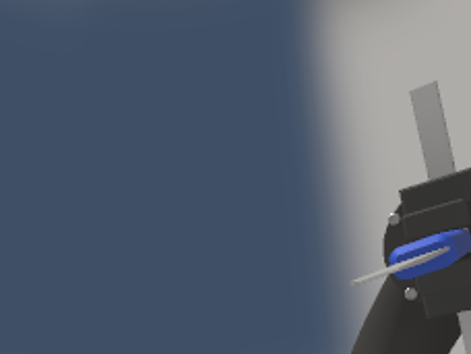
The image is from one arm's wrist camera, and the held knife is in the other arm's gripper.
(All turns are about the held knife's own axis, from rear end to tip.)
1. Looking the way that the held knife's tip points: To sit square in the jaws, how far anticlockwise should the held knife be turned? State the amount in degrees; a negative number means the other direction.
5
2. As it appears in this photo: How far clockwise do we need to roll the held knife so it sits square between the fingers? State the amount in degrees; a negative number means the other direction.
5
